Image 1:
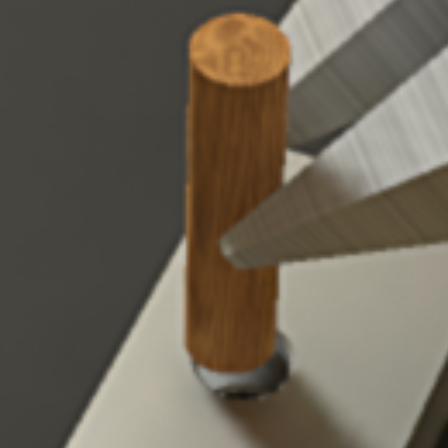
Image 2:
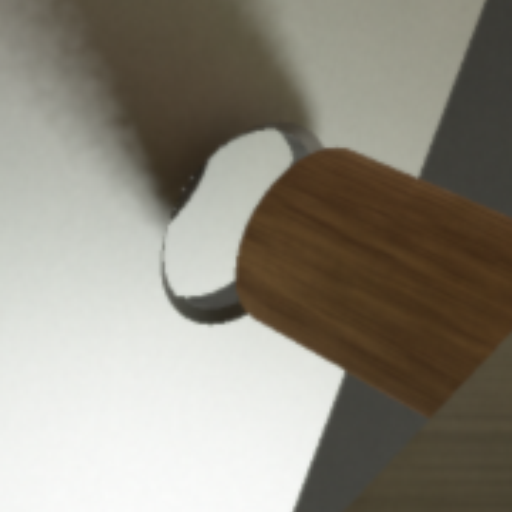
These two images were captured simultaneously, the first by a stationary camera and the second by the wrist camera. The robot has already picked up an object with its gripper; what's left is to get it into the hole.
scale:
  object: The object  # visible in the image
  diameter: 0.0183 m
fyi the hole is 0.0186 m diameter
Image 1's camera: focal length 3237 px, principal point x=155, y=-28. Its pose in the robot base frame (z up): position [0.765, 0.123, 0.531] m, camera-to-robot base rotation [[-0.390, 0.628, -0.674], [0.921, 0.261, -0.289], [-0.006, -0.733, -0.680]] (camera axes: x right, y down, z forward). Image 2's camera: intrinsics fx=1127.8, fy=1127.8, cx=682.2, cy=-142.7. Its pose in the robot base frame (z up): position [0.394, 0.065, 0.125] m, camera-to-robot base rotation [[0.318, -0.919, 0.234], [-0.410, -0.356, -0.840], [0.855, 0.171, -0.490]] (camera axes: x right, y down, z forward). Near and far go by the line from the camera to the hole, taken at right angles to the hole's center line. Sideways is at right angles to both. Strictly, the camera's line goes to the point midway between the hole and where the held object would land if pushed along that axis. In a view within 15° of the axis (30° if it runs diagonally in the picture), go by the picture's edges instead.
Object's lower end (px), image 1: x=229, y=338
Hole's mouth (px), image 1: x=243, y=359
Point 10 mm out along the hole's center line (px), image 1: x=244, y=325
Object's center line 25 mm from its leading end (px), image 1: x=232, y=254
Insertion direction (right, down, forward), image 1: [0.01, 0.73, 0.68]
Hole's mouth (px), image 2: x=252, y=221
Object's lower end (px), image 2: x=311, y=235
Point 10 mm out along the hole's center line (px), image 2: x=320, y=255
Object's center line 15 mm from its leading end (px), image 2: x=418, y=287
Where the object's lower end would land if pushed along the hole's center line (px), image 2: x=274, y=217
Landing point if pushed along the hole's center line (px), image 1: x=229, y=357

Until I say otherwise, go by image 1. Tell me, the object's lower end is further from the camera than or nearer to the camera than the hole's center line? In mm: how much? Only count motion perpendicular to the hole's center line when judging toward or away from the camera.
0.4 mm further

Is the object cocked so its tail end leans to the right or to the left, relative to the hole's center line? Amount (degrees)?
1 deg right

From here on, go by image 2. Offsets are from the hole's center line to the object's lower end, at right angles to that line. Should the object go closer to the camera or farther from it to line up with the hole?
Closer

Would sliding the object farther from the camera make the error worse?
Yes
